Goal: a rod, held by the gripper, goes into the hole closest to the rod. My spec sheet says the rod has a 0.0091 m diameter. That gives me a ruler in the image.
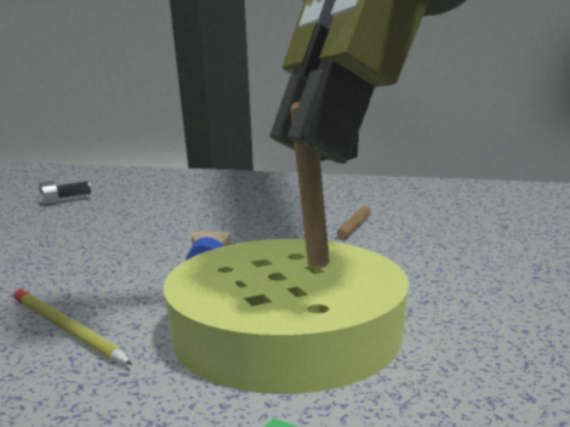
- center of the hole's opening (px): (318, 308)
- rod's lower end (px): (319, 266)
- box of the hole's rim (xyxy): [307, 304, 329, 313]
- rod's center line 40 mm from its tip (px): (308, 162)
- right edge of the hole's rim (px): (329, 308)
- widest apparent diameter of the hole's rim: 22 px
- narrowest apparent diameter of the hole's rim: 10 px
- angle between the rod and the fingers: 31°
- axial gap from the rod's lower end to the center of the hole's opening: 20.2 mm
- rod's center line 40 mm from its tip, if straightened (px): (320, 163)
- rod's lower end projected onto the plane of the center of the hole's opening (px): (318, 311)
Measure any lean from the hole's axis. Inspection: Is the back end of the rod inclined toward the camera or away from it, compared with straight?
The back end is inclined 6° away from the camera.
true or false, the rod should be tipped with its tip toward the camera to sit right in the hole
false
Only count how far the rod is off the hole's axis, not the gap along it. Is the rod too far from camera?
No
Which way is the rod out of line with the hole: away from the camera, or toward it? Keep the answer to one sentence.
It is out of line toward the camera.
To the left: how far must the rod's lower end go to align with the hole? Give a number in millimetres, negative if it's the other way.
0.1
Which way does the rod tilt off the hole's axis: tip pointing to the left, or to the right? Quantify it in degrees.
right, 7°
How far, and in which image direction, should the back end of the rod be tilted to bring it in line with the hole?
7° to the right
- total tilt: 9°
